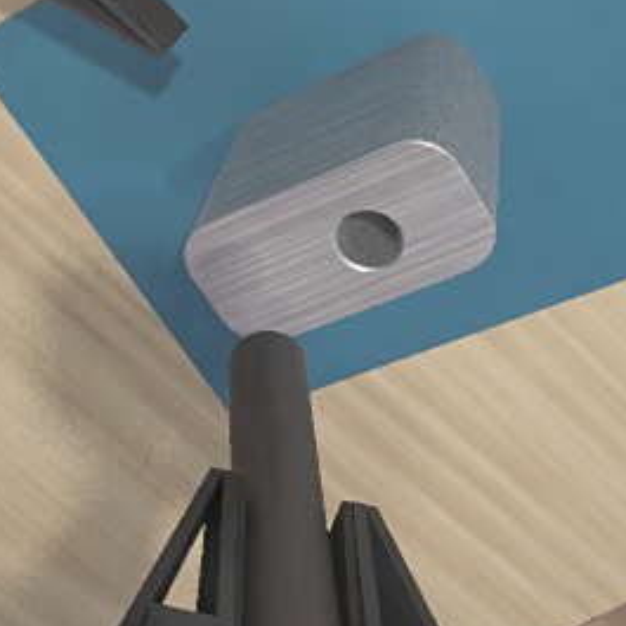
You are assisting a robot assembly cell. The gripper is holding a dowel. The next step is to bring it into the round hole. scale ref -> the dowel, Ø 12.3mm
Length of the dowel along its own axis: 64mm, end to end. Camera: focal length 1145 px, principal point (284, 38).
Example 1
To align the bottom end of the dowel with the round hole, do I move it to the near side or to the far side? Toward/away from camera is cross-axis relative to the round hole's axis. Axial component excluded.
far side
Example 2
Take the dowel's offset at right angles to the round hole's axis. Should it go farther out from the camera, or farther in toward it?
Farther out from the camera, 2.2 mm.
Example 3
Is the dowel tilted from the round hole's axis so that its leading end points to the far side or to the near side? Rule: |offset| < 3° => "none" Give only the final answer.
far side
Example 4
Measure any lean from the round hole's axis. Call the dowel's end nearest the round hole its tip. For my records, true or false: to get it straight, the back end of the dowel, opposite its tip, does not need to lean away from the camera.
False
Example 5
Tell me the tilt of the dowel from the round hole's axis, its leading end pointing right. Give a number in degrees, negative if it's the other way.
-12
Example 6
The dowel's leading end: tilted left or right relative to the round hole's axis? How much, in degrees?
12° left
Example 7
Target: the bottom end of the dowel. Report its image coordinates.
(267, 364)
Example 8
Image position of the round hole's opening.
(368, 241)
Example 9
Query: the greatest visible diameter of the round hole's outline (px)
69
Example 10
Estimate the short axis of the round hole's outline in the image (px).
57
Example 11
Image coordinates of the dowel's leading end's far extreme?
(260, 397)
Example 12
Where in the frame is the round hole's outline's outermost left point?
(335, 232)
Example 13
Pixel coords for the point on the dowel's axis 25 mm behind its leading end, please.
(274, 466)
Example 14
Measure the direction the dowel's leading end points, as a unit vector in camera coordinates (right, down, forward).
[-0.06, -0.29, 0.96]
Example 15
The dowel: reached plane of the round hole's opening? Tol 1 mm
no
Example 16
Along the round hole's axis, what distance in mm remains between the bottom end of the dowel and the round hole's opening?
42.8 mm
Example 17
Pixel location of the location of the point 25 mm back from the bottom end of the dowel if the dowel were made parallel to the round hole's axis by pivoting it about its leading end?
(231, 484)
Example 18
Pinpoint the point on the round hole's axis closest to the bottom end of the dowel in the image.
(336, 395)
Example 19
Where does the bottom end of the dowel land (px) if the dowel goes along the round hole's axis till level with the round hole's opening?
(311, 216)
